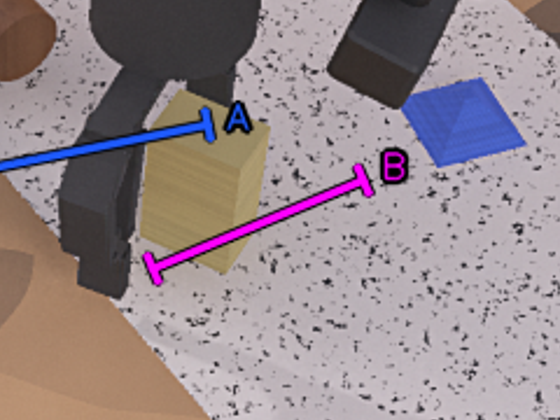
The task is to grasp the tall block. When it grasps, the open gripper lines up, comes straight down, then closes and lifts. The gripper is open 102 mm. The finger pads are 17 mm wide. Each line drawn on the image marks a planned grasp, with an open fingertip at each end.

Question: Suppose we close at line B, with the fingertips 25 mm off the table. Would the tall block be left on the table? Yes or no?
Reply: Yes
